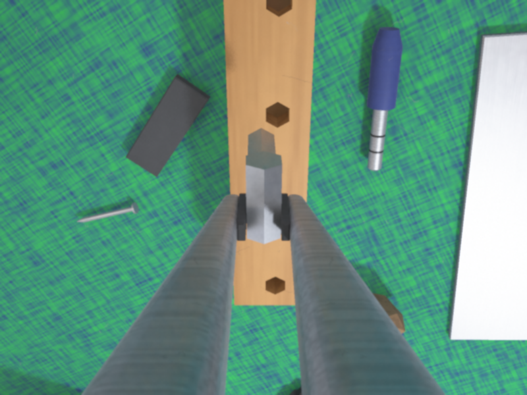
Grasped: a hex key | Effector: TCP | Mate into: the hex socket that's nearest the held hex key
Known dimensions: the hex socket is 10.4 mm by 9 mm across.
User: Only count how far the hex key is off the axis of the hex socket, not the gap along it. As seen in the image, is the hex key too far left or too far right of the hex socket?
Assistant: Too far left

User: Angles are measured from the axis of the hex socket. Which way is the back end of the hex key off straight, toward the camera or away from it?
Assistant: Away from the camera, by 3°.

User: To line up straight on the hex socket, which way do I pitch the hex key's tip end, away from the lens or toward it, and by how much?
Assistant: Away from the lens, 3°

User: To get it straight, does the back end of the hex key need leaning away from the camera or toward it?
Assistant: Toward the camera
